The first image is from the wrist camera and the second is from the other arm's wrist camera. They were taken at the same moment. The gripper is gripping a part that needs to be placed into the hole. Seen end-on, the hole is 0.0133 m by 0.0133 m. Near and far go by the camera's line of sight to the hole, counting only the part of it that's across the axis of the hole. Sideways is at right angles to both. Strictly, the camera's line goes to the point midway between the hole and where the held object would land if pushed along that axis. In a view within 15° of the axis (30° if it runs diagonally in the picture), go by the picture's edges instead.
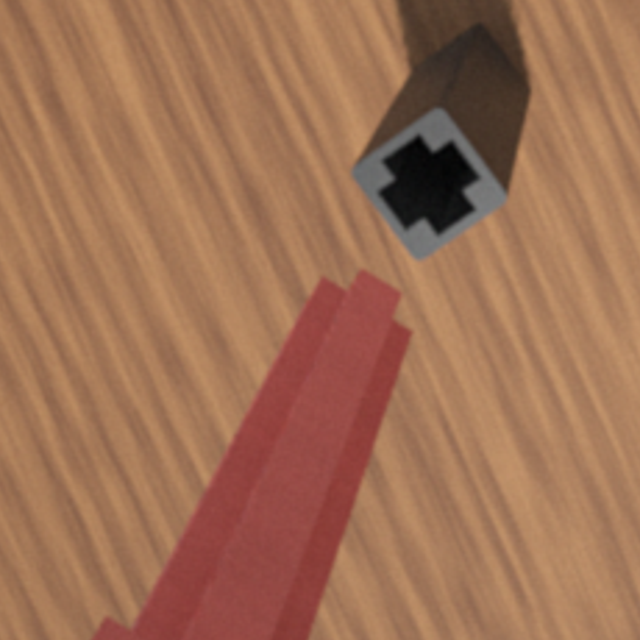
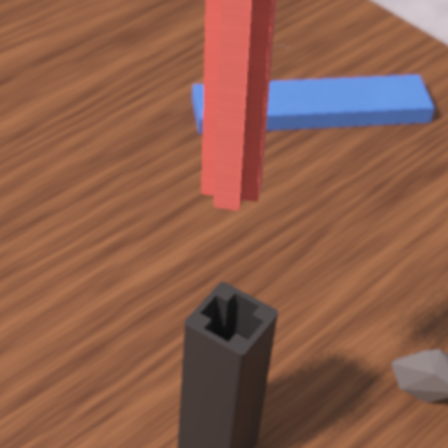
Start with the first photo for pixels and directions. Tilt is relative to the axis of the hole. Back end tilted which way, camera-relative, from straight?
Away from the camera.
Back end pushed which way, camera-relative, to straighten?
Toward the camera.
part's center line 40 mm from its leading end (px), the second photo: x=240, y=25
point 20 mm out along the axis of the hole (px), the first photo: x=405, y=240
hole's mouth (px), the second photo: x=231, y=317
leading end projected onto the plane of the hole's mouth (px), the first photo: x=410, y=198
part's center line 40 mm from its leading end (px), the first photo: x=252, y=560
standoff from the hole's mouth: 38.8 mm
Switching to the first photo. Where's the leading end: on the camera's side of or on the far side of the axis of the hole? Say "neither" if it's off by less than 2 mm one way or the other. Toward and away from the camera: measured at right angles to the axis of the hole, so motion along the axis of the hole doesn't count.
far side
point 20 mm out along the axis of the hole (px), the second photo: x=238, y=258
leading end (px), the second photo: x=231, y=189
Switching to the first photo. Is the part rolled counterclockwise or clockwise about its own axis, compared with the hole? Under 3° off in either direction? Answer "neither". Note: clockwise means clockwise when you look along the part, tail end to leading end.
counterclockwise
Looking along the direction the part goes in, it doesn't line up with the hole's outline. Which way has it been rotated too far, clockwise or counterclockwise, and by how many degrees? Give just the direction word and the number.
counterclockwise 22
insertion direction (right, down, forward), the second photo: [-0.05, 0.69, 0.72]
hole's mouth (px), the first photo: x=428, y=185
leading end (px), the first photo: x=355, y=322
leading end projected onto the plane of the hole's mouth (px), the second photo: x=220, y=310
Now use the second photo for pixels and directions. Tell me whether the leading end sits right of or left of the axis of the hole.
left
